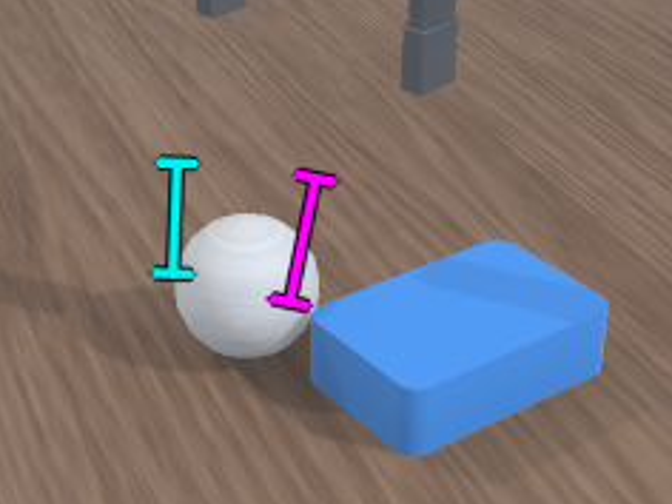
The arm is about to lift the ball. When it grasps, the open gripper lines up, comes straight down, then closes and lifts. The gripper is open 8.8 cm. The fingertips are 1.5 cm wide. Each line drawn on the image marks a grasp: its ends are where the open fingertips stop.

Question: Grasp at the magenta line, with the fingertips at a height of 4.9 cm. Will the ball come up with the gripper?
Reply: No.
